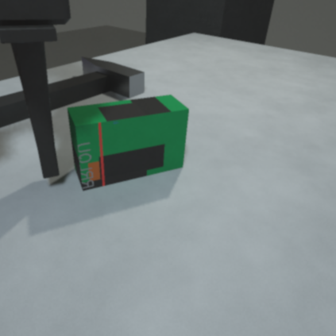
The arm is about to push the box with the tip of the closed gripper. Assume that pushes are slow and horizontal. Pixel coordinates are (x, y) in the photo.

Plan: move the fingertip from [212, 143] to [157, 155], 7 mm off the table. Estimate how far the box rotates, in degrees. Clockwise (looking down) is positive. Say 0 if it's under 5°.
0

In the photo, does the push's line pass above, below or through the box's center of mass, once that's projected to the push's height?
Through it

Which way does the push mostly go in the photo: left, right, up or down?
left
